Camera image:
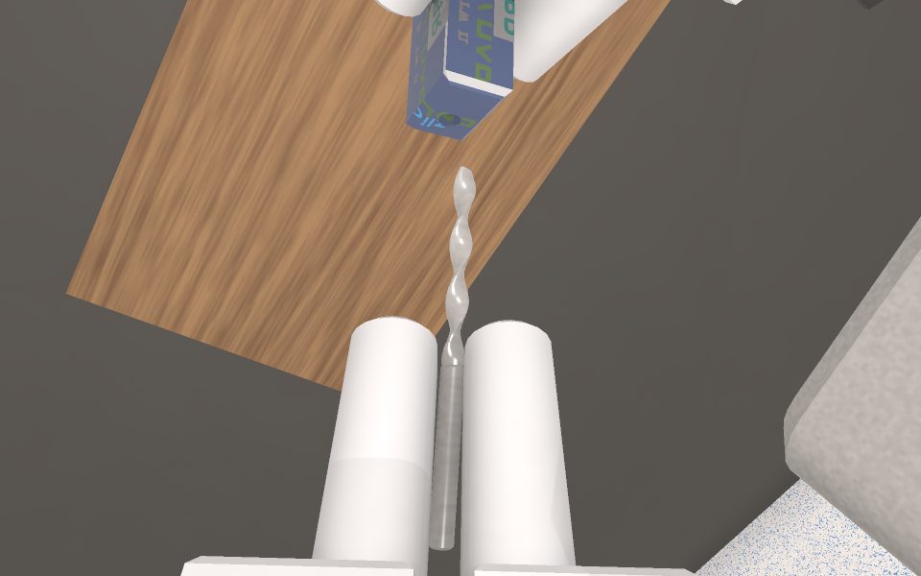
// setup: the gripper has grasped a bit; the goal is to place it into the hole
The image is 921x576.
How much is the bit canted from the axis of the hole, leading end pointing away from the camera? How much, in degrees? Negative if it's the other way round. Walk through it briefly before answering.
If it were straight, the bit would be seen about 65° from end-on
It's seen about 66° from end-on
Its tail end leans 66 - 65 = 1° further from the camera, so its leading end points nearer to the camera
=> -1
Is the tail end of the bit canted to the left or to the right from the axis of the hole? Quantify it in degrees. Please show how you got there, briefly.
Leading end at (465, 171)
50 mm back along its center line: (445, 483)
If it were straight, that would be at (453, 484)
The difference has a component of 8.8 px to the left
At about 6.73 px/mm, that's 8.8 / 6.73 = 1.3 mm
Its tail end leans asin(1.3 / 50) = 1° that way, so its leading end points to the right
=> Left, 1 degree
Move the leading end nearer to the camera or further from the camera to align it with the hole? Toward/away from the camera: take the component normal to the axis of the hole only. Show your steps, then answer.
Leading end at (465, 171), hole at (449, 120)
Gap along the axis ≈ 11.4 mm
Pushed straight in, it lands at (468, 109)
Its miss has a component of 11.5 px nearer to the camera
Scale that way ≈ 2.96 px/mm
Offset = 11.5 / 2.96 = 3.9 mm
=> Further
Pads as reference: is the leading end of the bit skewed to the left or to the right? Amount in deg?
Right, 2 degrees
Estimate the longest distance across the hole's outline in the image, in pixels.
24 px
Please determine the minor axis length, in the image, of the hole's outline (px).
12 px
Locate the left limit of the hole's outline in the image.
(438, 119)
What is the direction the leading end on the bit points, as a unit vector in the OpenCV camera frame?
[0.06, -0.98, 0.21]
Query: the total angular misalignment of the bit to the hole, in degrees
2 degrees
